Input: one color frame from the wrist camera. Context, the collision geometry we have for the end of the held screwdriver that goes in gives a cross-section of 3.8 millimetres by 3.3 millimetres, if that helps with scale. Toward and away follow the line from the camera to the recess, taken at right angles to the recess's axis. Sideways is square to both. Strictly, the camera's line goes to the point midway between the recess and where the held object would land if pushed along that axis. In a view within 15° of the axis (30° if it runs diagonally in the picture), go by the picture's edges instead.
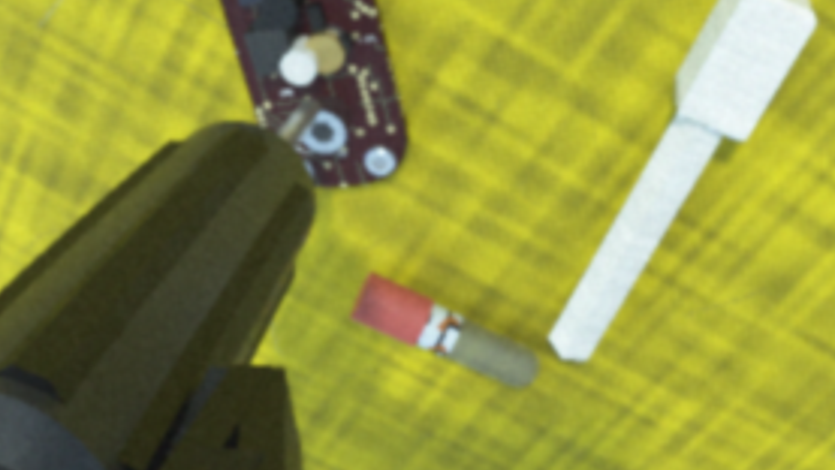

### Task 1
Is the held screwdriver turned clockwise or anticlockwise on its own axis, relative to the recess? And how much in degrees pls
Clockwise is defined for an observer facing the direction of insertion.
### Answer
Unclear from this view: somewhere between 35° clockwise and 3° anticlockwise. A closer look or another angle would help.

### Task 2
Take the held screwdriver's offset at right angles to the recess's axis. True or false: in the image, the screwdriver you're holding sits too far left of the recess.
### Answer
True

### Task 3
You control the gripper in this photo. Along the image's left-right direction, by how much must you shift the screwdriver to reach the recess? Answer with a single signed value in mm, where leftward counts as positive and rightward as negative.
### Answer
-3.4 mm

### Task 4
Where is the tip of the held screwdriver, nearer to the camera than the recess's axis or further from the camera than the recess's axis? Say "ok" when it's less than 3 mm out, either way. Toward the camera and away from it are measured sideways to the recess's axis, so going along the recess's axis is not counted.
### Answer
Nearer

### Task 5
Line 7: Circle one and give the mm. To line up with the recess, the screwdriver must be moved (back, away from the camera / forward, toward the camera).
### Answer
Back, away from the camera, 3.8 mm

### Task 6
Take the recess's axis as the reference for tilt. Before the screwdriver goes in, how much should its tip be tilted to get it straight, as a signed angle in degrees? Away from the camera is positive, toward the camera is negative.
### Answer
-17°

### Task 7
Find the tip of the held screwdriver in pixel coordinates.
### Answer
(311,108)

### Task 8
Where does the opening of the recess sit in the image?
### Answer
(322,132)

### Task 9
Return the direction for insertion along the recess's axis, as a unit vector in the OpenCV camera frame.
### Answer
[0.01, -0.55, 0.84]

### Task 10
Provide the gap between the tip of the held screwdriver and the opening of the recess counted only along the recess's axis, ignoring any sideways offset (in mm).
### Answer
0.6

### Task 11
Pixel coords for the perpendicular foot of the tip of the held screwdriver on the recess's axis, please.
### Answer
(321,134)

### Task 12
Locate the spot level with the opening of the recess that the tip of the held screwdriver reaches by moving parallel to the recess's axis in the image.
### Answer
(312,106)

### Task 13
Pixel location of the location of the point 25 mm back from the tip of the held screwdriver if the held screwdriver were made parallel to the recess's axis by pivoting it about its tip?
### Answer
(271,191)

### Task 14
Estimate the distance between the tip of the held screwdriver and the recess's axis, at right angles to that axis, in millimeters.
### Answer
5.1
